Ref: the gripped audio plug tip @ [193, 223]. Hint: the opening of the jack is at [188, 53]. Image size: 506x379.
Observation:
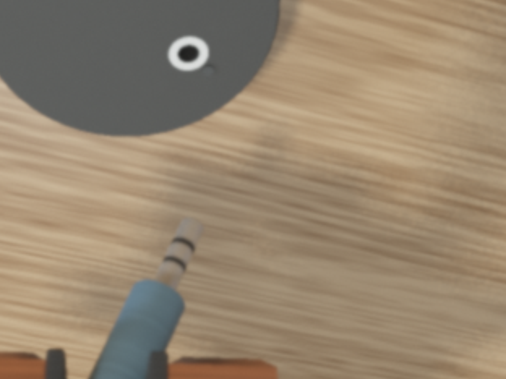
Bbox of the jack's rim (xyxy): [176, 43, 200, 63]
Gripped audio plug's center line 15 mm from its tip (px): [155, 304]
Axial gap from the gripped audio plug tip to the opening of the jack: 38.0 mm
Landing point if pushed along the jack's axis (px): [189, 44]

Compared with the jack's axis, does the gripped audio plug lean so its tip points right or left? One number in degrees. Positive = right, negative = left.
+21

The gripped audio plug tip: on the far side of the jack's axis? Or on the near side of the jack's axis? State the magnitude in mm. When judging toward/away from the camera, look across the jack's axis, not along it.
1.9 mm to the near side

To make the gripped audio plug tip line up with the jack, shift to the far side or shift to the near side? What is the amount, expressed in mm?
1.9 mm to the far side
